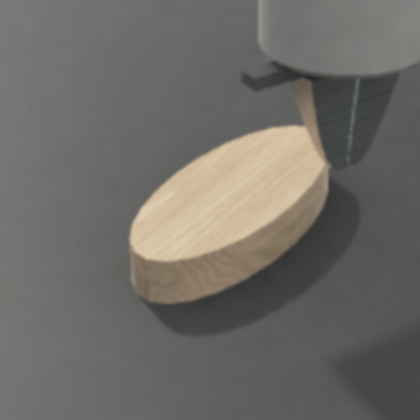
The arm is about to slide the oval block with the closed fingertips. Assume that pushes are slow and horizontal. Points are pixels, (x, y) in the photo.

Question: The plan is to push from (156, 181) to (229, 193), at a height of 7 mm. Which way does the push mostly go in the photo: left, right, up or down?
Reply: right

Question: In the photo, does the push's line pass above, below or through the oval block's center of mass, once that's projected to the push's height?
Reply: Above it

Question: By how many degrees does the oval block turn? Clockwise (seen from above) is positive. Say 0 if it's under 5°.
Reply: 20
